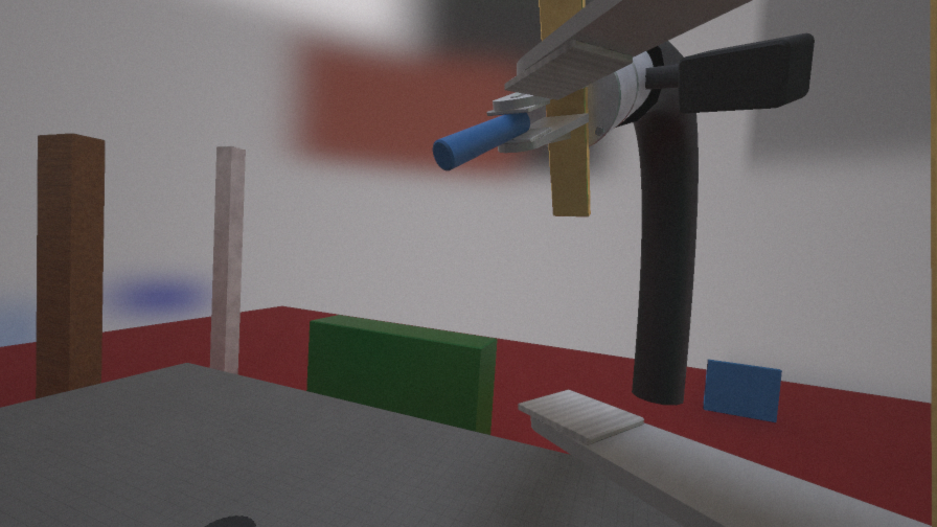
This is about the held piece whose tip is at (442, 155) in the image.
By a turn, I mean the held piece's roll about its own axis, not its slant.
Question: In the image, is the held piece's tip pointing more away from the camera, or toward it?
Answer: Toward
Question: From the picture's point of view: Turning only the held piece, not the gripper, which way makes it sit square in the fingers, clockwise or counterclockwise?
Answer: Clockwise
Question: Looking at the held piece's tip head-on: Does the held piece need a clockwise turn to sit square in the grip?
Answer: Yes
